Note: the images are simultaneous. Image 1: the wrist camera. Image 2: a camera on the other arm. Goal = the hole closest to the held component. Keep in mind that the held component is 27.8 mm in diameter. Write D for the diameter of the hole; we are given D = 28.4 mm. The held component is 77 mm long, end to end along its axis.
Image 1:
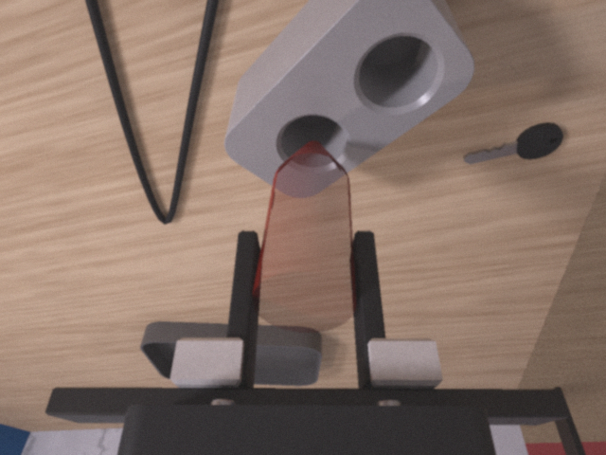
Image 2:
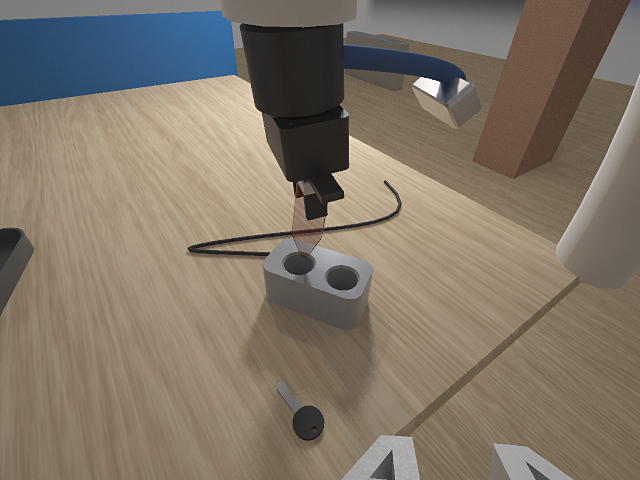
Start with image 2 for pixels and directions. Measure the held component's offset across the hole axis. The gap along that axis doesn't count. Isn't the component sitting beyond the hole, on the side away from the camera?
Yes
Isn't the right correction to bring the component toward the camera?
Yes
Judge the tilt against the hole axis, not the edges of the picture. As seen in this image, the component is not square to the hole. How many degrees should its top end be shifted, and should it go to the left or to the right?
6.7 degrees, to the left
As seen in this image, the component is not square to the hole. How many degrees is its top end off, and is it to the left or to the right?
6.7 degrees, to the right
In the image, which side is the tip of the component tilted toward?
Left
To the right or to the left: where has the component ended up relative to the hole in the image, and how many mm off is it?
To the right, 5 mm
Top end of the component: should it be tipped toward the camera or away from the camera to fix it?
toward
